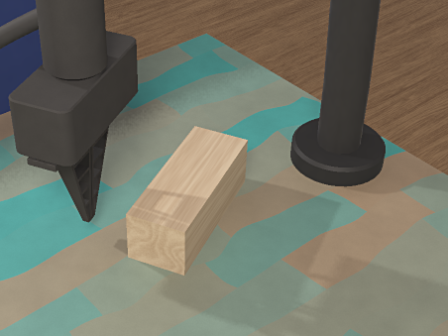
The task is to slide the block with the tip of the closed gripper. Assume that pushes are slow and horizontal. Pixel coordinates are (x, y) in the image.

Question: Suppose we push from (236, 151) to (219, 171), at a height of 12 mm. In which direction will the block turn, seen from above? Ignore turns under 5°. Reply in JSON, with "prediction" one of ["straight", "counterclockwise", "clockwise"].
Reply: {"prediction": "straight"}
